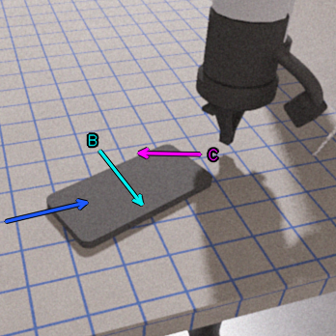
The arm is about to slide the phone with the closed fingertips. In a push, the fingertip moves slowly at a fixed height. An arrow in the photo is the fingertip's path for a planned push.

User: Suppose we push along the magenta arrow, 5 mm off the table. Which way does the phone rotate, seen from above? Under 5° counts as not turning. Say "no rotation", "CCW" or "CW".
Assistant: CCW
